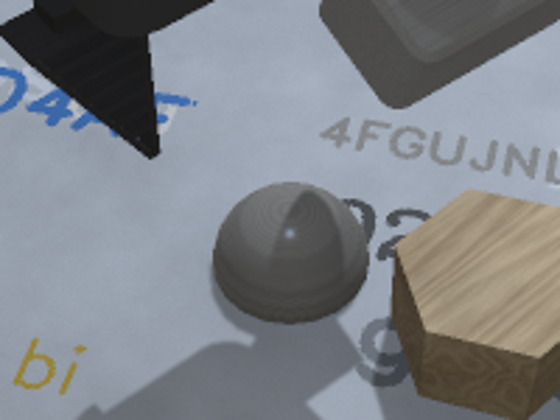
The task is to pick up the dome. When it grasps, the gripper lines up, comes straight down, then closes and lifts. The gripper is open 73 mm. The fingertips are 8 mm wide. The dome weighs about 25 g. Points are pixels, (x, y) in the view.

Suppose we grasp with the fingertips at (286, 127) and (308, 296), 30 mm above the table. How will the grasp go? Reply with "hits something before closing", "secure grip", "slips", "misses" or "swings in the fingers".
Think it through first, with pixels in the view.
Way in: clear.
Between the pads: nothing. They close 2 mm short of it.
Answer: misses
